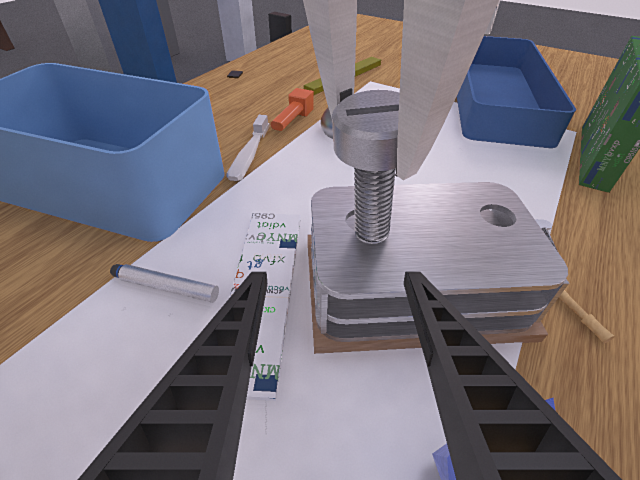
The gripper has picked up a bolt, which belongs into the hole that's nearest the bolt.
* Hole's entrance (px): (363, 220)
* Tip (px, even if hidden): (371, 231)
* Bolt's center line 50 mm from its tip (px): (375, 157)
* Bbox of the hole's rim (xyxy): [345, 208, 380, 232]
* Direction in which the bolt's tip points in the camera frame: [0.07, 0.67, 0.74]
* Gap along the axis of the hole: 1.6 mm
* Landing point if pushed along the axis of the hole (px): (371, 234)
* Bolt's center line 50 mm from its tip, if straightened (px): (383, 153)
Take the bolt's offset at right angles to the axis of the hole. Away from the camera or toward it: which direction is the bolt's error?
Toward the camera.
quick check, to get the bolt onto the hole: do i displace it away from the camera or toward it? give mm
away from the camera, 10.9 mm
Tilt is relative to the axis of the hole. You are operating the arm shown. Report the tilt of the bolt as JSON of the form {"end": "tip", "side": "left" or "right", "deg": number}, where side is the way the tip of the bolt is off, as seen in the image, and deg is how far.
{"end": "tip", "side": "right", "deg": 4}
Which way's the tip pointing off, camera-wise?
Away from the camera.
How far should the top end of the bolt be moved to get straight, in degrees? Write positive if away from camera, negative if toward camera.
+4°
